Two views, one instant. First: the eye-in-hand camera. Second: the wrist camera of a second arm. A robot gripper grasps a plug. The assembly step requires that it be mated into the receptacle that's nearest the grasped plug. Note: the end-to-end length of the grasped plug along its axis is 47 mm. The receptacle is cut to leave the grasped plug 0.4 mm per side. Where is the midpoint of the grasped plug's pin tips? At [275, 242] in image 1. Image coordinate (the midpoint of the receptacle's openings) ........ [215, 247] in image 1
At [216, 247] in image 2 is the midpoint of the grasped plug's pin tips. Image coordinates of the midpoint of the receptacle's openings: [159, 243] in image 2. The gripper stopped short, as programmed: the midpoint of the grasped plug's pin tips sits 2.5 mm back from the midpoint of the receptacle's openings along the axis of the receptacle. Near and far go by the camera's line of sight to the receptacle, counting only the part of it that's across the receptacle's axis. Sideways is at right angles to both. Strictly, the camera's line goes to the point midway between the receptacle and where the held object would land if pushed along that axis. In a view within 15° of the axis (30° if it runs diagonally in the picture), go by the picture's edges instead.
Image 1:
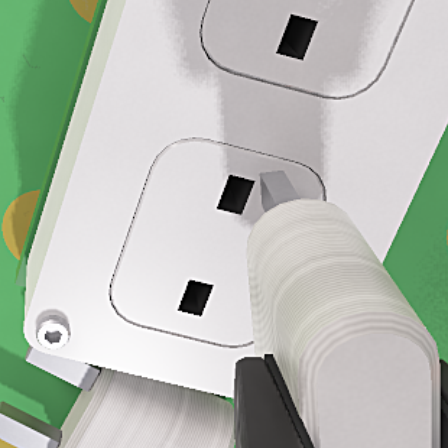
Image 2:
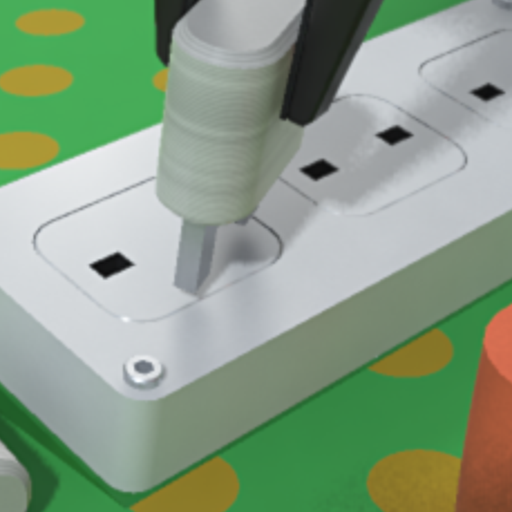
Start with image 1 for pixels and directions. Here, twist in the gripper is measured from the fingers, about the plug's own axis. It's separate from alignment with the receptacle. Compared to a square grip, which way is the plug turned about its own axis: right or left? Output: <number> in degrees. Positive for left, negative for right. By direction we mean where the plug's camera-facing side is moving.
8

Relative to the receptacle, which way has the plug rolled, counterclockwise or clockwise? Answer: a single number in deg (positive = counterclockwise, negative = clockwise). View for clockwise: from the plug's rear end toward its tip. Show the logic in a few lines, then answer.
Across its tip, its midline runs from [264, 243] to [287, 241]
Matched to the receptacle, that would run from [265, 239] to [286, 245]
So it's rolled about 24° counterclockwise
Answer: 24

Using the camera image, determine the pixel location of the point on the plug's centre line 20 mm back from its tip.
[309, 311]

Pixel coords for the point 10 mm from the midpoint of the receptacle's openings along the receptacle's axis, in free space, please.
[226, 279]

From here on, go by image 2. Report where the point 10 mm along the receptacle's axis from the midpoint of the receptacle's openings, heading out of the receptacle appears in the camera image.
[165, 196]

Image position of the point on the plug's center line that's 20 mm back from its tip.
[232, 151]

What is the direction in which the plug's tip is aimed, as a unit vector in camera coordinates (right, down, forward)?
[-0.09, 0.72, 0.69]

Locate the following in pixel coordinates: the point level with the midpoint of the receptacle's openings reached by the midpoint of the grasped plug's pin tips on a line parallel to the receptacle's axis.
[214, 258]

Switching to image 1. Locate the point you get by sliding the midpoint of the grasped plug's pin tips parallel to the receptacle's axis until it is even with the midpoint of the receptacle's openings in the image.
[272, 235]
